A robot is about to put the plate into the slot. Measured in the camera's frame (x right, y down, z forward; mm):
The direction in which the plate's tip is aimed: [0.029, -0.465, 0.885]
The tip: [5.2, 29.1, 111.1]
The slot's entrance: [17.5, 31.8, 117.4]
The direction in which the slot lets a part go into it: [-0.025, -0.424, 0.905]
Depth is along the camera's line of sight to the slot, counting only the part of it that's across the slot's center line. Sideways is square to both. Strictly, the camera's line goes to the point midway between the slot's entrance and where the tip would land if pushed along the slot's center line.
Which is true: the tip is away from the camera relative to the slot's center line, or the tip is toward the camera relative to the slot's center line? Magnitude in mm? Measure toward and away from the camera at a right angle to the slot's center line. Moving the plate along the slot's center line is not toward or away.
toward, 7.3 mm
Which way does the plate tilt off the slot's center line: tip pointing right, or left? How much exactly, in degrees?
right, 4°
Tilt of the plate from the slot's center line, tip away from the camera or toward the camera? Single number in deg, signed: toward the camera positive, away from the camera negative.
+2
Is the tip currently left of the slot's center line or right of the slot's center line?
left
